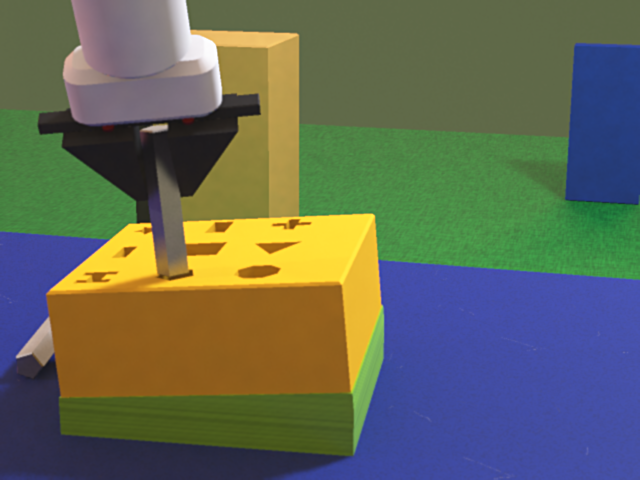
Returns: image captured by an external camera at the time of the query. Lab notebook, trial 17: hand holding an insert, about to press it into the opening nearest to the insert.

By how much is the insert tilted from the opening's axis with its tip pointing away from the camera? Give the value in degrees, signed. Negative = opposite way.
0

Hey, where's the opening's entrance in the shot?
x=176, y=274

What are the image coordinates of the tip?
x=174, y=272

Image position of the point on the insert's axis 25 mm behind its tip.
x=168, y=220

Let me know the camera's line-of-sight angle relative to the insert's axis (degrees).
74

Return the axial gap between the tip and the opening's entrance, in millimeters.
1.1

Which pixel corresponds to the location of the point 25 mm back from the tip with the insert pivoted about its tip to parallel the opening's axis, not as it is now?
x=168, y=220

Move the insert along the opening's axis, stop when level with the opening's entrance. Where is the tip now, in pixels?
x=174, y=274
